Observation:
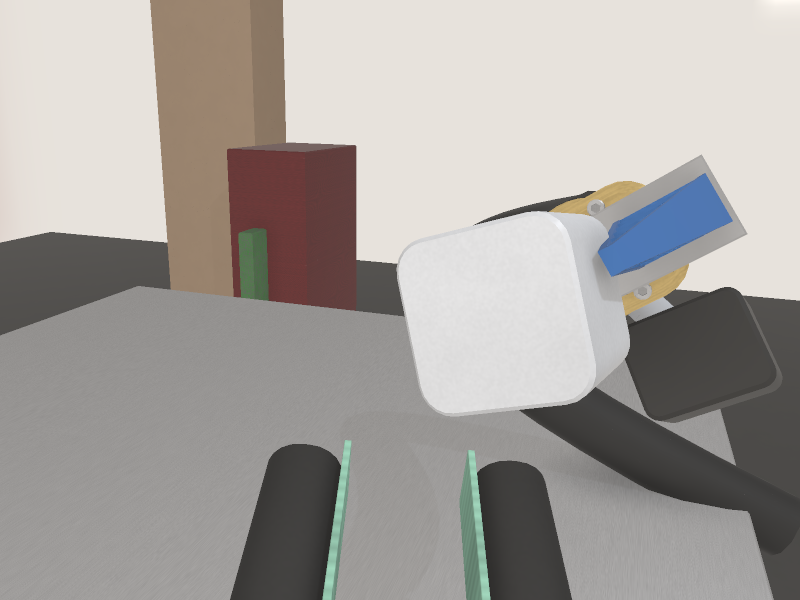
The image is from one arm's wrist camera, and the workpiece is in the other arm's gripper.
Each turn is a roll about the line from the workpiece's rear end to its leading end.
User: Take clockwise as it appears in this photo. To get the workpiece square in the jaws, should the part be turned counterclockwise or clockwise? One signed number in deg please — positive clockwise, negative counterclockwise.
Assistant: -17
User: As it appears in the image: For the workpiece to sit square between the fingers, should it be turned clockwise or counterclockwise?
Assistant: Counterclockwise
